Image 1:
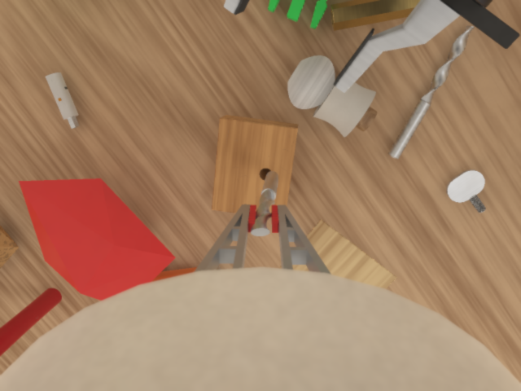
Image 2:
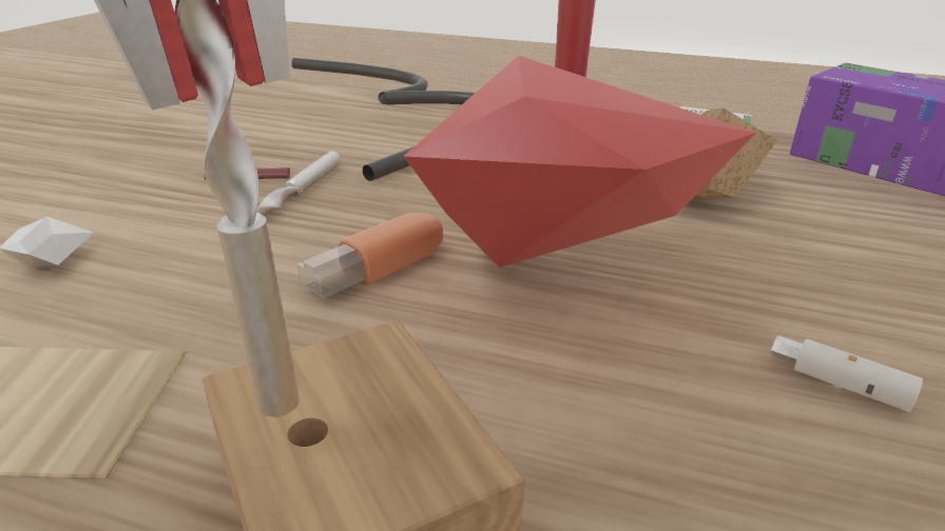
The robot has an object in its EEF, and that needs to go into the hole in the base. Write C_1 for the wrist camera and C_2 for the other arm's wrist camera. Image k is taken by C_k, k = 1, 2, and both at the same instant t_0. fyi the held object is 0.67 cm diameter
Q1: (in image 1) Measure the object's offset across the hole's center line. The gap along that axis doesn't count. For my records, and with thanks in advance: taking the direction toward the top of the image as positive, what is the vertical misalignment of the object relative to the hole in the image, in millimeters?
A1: +0.6 mm
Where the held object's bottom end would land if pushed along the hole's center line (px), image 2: (286, 444)
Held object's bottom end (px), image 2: (279, 405)
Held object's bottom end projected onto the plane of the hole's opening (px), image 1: (273, 173)
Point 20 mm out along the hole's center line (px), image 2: (294, 340)
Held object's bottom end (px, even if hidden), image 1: (272, 176)
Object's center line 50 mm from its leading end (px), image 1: (265, 207)
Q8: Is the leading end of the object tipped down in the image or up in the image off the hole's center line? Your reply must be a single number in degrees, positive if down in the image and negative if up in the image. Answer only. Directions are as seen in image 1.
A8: -1
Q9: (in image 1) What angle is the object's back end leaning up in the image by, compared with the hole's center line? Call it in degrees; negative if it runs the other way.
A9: -1
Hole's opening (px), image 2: (307, 432)
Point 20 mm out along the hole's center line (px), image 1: (262, 183)
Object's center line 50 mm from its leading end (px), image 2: (218, 108)
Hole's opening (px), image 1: (265, 174)
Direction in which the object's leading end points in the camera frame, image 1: [0.07, -0.28, 0.96]
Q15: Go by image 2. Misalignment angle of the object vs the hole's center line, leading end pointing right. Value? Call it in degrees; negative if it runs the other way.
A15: +1
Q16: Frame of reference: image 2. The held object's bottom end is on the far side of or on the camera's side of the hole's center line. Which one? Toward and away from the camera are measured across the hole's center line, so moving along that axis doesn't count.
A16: Camera's side
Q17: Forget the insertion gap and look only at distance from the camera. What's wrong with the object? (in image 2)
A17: Too close to the camera.
